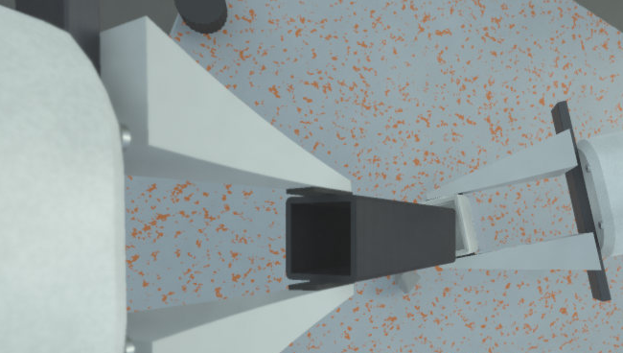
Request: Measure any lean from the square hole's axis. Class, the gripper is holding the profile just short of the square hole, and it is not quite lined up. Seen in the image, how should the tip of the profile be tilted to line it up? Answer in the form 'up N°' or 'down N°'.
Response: up 2°

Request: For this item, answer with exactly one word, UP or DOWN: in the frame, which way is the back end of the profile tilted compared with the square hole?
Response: UP

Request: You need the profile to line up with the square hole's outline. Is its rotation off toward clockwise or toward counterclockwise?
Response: It's off toward clockwise.

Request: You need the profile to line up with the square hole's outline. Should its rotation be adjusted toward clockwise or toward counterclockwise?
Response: It should be adjusted toward counterclockwise.

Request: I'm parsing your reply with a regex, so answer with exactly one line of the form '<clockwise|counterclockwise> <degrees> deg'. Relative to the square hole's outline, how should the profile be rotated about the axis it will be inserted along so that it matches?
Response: counterclockwise 11 deg

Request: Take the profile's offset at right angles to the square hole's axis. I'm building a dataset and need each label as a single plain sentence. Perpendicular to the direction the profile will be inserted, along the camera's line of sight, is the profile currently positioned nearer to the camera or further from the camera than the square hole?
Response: It is positioned nearer to the camera.

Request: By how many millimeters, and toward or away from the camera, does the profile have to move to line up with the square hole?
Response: 5.4 mm away from the camera.

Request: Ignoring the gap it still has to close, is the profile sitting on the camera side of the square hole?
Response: Yes

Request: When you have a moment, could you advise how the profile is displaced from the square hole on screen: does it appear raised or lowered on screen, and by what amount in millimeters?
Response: Lowered, 3.1 mm

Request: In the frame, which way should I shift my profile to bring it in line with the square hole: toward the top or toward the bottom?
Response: top
